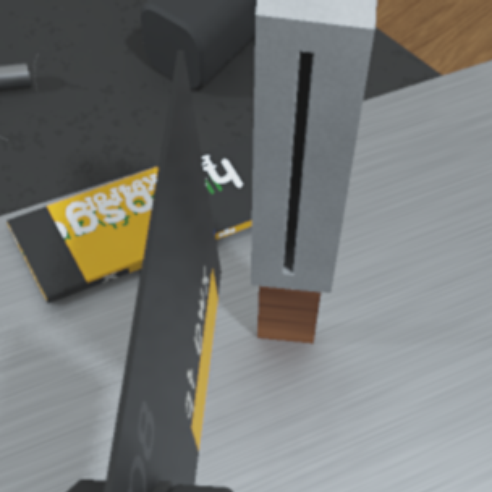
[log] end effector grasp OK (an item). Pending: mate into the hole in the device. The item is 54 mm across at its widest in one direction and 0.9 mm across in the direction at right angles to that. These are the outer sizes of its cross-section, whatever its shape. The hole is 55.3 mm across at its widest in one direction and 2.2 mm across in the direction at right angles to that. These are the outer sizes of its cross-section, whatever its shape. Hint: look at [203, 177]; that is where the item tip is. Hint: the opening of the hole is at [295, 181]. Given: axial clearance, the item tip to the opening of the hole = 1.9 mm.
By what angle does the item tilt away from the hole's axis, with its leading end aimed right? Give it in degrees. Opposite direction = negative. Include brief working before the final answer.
Leading end at [203, 177]
50 mm back along its center line: [167, 428]
If it were straight, that would be at [167, 428]
The difference has a component of 0.0 px left
At about 6.51 px/mm, that's 0.0 / 6.51 = 0.0 mm
Its back end leans asin(0.0 / 50) = 0° that way
Answer: 0
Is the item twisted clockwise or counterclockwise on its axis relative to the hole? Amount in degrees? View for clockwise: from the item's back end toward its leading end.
5° counterclockwise
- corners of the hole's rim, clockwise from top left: [299, 53], [313, 54], [293, 273], [282, 272]
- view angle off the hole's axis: 48°
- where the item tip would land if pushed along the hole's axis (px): [204, 169]
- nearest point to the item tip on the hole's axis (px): [295, 189]
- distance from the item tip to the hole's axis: 16.4 mm
